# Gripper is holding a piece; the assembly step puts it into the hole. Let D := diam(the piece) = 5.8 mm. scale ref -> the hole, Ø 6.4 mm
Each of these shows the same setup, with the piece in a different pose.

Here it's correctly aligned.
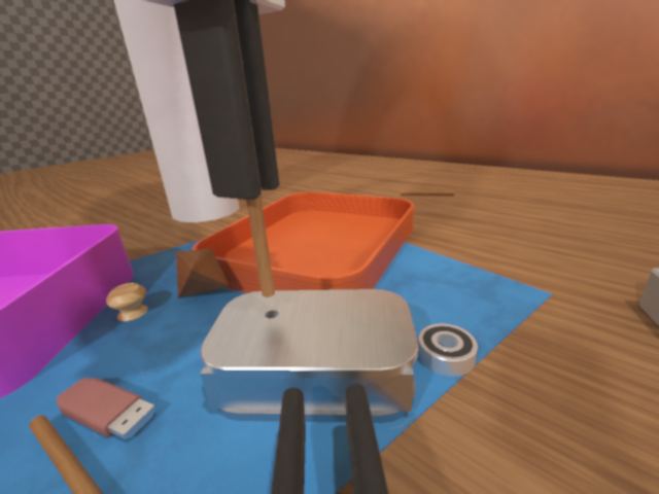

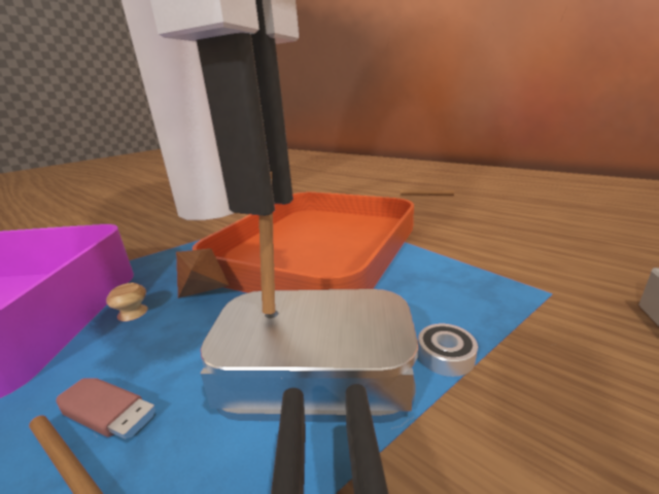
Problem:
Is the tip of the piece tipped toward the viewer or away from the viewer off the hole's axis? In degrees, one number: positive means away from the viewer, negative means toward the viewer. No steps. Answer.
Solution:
-9
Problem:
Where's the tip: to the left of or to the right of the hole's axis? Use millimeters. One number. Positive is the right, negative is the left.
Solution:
-1.1
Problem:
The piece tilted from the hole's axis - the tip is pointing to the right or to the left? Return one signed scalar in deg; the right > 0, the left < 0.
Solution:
-7
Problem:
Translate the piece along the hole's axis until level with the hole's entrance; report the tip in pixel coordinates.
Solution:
(269, 317)
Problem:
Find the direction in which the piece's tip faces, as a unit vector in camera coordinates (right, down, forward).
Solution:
[-0.01, 0.97, 0.24]
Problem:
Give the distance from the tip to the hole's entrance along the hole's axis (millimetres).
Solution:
3.2 mm

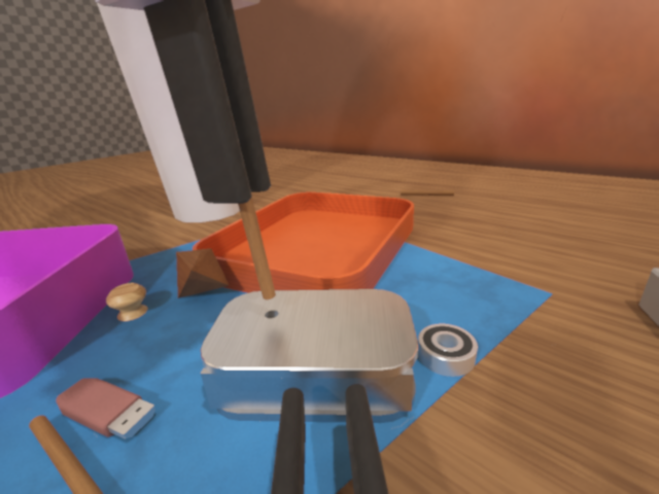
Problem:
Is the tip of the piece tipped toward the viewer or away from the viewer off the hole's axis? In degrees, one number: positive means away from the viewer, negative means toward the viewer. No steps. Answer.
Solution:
1
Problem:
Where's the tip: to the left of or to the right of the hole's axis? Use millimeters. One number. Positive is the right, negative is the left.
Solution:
0.1
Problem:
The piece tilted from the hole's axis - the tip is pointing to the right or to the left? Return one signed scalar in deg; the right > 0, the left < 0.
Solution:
4
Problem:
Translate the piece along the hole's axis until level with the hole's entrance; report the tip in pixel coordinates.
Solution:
(272, 316)
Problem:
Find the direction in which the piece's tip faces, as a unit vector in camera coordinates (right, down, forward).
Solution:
[0.13, 0.89, 0.44]
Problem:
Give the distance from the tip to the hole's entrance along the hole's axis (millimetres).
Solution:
10.9 mm
